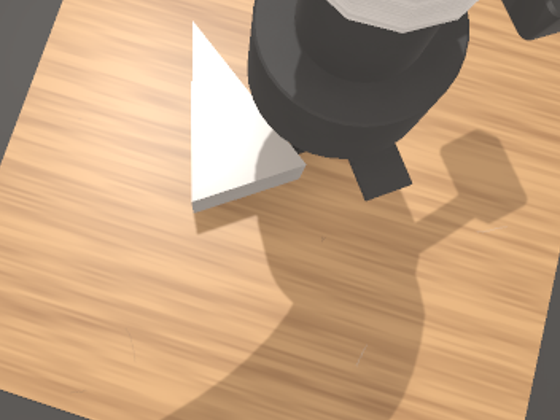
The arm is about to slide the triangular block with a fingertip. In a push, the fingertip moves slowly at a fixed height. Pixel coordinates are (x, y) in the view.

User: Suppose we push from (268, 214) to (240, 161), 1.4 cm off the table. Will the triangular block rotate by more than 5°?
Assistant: No
